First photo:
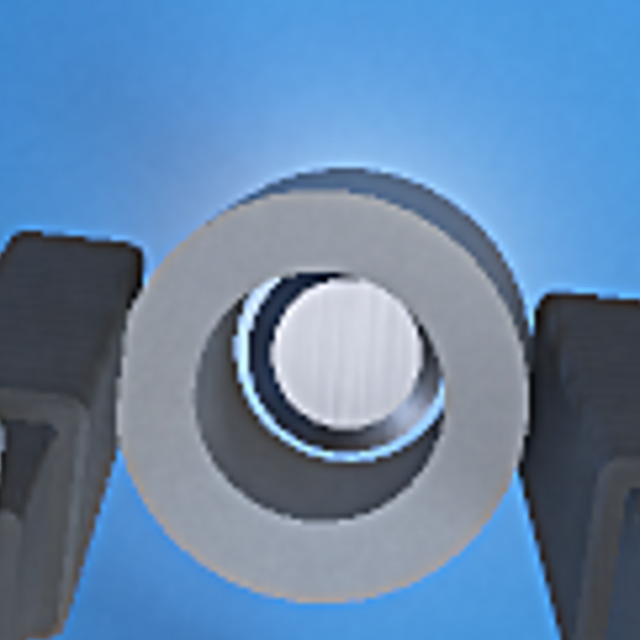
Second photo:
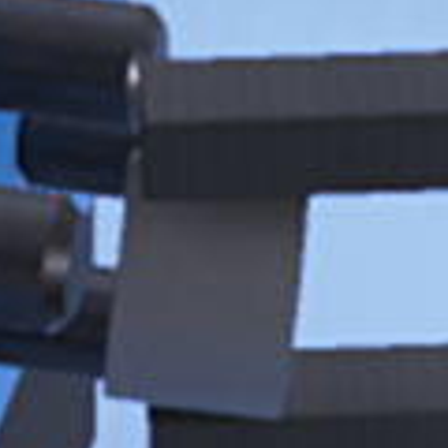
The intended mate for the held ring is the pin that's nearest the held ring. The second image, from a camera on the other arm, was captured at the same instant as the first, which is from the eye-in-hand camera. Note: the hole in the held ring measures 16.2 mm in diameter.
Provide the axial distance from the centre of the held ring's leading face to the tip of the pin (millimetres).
4.4

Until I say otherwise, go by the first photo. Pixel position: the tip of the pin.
[347, 353]

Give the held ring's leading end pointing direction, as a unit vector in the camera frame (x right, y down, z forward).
[0.08, -0.01, 1.00]

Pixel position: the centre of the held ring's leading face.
[346, 350]

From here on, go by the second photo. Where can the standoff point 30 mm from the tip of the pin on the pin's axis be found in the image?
[353, 306]

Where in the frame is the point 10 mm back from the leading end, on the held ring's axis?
[210, 285]

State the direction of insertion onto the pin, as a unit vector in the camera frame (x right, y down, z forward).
[-0.98, -0.15, 0.16]

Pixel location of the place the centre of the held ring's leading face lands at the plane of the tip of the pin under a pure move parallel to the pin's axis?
[77, 268]

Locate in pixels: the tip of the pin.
[77, 266]

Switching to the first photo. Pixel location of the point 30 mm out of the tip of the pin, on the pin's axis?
[347, 362]

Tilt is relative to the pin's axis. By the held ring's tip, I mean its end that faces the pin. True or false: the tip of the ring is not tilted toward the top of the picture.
False

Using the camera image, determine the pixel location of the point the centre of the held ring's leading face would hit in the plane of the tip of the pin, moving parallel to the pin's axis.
[346, 349]

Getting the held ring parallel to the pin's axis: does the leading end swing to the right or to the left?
left

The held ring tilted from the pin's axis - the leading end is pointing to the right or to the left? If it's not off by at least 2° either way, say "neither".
right

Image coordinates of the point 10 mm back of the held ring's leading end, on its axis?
[333, 373]

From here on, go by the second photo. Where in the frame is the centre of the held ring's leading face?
[117, 274]
